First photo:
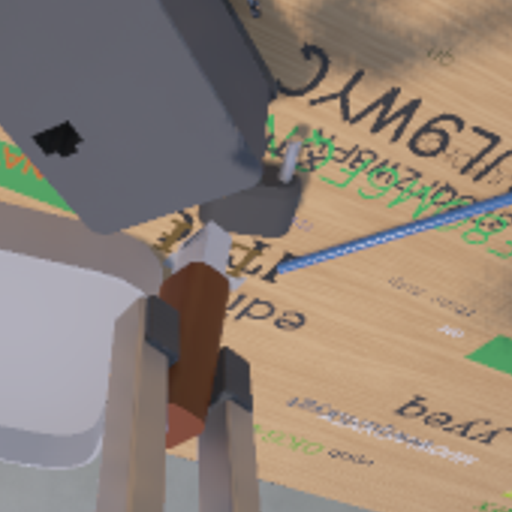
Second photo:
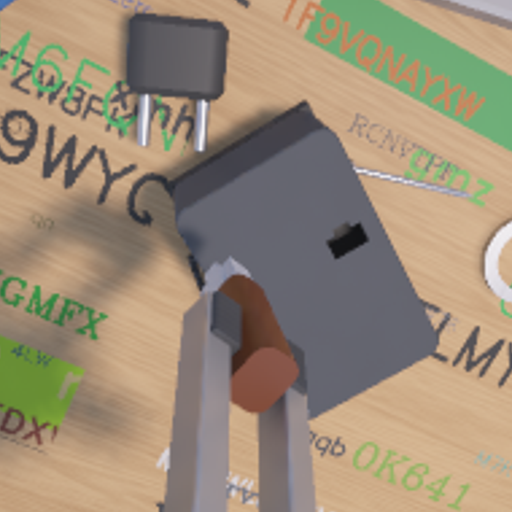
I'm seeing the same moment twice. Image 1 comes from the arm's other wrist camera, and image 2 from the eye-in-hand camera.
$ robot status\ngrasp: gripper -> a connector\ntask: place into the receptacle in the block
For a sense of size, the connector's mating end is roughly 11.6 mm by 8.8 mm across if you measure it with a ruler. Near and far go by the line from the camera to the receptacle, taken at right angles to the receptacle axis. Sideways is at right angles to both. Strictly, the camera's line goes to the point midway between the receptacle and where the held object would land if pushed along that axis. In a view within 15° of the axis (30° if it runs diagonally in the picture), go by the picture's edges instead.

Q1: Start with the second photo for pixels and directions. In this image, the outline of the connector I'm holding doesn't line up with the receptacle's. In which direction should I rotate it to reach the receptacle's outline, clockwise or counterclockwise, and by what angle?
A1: Clockwise, 20°.
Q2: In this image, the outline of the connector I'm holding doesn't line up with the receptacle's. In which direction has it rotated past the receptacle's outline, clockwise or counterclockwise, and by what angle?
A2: Counterclockwise, 20°.
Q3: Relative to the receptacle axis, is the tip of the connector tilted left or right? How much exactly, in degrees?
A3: left, 1°
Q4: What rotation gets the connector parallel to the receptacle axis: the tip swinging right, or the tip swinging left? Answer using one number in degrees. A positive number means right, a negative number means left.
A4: 1
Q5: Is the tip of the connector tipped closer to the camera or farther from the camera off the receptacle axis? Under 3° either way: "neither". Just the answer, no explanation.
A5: closer
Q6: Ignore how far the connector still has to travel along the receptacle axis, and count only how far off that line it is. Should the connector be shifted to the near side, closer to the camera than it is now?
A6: No
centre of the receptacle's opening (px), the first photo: (57, 139)
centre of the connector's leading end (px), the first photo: (205, 240)
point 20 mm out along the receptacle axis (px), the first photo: (41, 192)
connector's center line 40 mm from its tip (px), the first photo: (176, 371)
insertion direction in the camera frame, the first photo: [0.11, -0.81, 0.58]
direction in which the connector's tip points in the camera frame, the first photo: [0.17, -0.77, 0.62]
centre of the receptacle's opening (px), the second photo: (347, 241)
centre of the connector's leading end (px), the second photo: (225, 279)
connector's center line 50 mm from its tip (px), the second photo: (258, 371)
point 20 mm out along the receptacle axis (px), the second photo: (363, 262)
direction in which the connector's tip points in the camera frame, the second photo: [-0.17, -0.48, 0.86]
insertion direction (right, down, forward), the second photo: [-0.11, -0.44, 0.89]
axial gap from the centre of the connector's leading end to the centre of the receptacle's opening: 31 mm
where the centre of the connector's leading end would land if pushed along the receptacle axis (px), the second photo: (216, 244)
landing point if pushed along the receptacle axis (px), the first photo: (217, 152)
